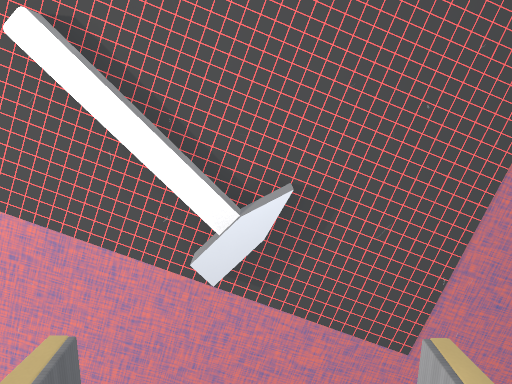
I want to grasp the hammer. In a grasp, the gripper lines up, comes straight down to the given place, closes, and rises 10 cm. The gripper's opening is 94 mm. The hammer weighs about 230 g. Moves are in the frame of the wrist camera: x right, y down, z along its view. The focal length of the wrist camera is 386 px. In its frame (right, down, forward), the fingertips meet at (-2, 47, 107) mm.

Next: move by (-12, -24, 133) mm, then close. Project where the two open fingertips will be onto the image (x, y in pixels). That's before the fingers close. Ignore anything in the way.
(158, 227) and (310, 229)

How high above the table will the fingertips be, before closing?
17 mm

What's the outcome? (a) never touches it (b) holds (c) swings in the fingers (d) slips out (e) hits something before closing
b

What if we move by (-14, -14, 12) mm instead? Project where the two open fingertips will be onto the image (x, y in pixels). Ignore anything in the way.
(51, 298) and (357, 300)

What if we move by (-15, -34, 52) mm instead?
(101, 222) and (330, 224)

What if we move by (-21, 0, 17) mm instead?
(38, 336) and (331, 338)
